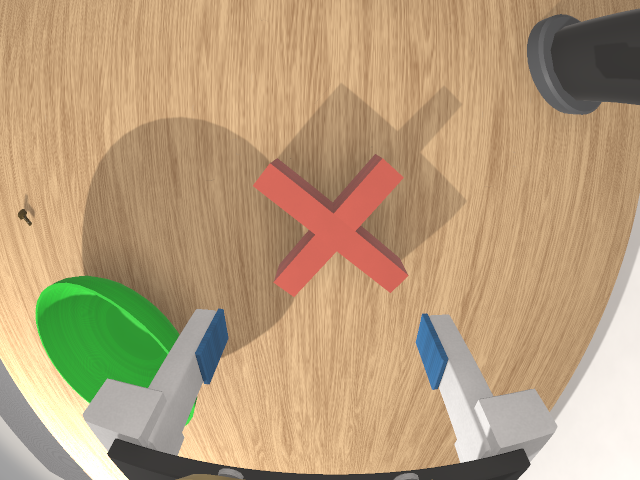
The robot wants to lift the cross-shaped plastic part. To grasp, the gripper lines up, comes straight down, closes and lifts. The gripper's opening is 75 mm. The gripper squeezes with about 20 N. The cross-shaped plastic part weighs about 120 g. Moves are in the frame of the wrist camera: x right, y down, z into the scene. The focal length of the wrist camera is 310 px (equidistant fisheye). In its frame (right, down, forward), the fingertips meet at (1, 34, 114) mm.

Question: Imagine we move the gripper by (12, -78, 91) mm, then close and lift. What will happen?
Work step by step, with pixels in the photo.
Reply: Open fingertips: (284, 173) and (394, 176)
Their height above the table: 23 mm
Way in: a finger hits the cross-shaped plastic part at (400, 174).
Answer: A finger hits the cross-shaped plastic part on the way in.
